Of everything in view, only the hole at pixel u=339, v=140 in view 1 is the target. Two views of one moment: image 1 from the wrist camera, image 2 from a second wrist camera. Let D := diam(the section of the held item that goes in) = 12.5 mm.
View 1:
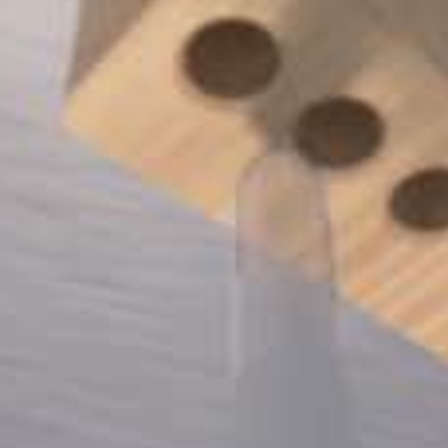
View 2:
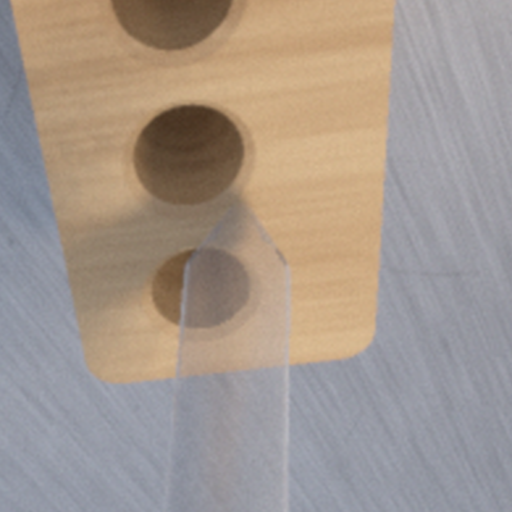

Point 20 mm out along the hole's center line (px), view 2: (198, 262)
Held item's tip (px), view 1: (278, 149)
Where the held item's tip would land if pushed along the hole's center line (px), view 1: (277, 140)
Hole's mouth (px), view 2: (188, 162)
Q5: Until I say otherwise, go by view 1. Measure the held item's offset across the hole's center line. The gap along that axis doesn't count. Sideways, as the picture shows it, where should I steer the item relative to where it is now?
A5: Further right
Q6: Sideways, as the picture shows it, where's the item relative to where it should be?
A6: Too far left
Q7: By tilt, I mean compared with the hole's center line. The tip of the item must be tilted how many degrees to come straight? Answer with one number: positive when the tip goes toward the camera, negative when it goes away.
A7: +9.0°
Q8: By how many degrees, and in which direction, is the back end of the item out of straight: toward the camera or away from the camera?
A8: 9.0°, toward the camera
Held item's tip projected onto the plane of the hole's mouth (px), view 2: (238, 204)
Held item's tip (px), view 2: (240, 213)
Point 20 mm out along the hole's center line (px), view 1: (349, 237)
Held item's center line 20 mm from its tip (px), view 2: (234, 331)
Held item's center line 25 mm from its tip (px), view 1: (284, 252)
